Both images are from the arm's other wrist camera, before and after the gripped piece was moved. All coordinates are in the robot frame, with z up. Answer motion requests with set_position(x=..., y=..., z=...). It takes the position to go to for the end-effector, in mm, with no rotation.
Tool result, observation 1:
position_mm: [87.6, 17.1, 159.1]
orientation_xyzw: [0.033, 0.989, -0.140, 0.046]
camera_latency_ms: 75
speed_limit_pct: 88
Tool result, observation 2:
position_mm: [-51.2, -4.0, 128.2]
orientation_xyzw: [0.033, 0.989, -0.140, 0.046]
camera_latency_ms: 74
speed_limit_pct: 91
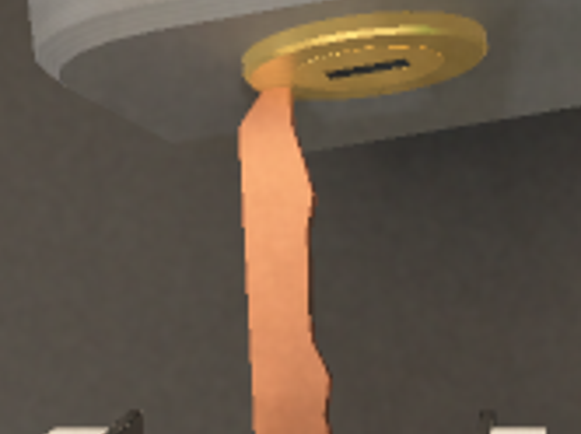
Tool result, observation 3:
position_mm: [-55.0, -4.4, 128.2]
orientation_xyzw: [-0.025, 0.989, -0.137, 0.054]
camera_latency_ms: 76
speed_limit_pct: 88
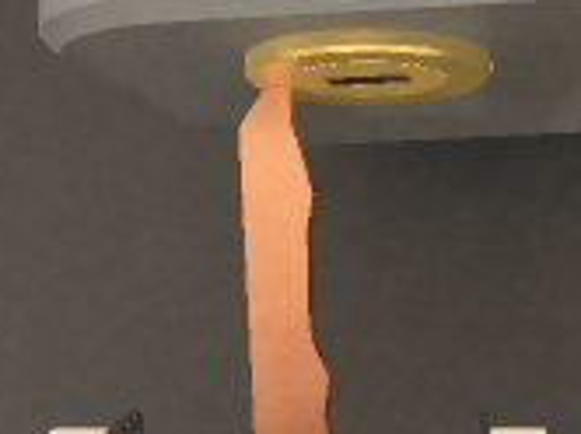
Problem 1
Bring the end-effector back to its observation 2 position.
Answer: set_position(x=-51.2, y=-4.0, z=128.2)
